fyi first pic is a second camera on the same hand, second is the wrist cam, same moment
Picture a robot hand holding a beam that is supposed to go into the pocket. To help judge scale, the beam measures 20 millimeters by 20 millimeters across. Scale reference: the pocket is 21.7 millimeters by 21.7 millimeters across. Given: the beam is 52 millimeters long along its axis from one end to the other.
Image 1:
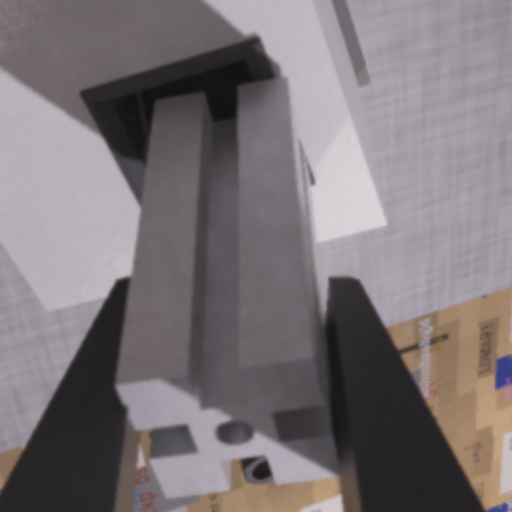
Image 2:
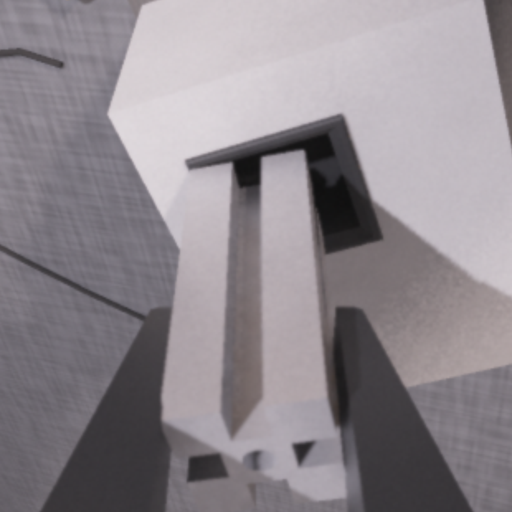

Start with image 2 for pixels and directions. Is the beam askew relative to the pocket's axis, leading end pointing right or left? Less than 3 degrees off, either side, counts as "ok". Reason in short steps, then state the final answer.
Leading end at (258, 205)
50 mm back along its center line: (259, 448)
If it were straight, that would be at (259, 448)
The difference has a component of 0.0 px right
At about 8.0 px/mm, that's 0.0 / 8.0 = 0.0 mm
Its back end leans asin(0.0 / 50) = 0° that way
Answer: ok

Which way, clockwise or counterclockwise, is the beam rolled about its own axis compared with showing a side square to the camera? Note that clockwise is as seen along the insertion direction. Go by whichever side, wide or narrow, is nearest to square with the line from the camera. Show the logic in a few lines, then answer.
Across its leading end, its midline runs from (204, 214) to (313, 196)
Square to the camera, that would run from (202, 205) to (314, 205)
So it's rolled about 12° counterclockwise
Answer: counterclockwise

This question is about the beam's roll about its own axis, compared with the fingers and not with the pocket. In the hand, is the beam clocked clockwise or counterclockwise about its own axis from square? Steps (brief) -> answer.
Across its leading end, its midline runs from (204, 214) to (313, 196)
Square in the fingers, that would run from (202, 205) to (314, 205)
So it's rolled about 12° counterclockwise
Answer: counterclockwise

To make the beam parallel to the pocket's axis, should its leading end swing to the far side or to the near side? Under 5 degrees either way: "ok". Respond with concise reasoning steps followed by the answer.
Leading end at (258, 205)
50 mm back along its center line: (259, 448)
If it were straight, that would be at (259, 448)
The difference has a component of 0.0 px to the far side
At about 4.93 px/mm, that's 0.0 / 4.93 = 0.0 mm
Its back end leans asin(0.0 / 50) = 0° that way
Answer: ok

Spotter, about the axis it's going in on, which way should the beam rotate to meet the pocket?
Counterclockwise

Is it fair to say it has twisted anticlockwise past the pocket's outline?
No
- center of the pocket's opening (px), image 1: (201, 142)
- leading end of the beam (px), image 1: (235, 142)
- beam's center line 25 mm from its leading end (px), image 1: (235, 255)
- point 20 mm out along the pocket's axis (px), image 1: (196, 230)
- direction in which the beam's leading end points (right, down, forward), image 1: [0.00, -0.57, 0.82]
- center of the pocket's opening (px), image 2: (287, 203)
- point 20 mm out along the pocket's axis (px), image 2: (291, 280)
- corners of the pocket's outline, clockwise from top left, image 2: (209, 173), (329, 138), (361, 232), (250, 262)
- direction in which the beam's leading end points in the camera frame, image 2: [0.00, -0.57, 0.82]
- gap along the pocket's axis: 0.1 mm
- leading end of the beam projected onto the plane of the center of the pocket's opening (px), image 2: (258, 204)
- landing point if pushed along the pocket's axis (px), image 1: (235, 141)

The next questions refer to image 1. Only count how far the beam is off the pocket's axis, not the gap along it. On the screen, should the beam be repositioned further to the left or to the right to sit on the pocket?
It should be repositioned further to the left.

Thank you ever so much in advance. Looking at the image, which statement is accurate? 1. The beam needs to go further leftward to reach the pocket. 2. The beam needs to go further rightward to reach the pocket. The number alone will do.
1
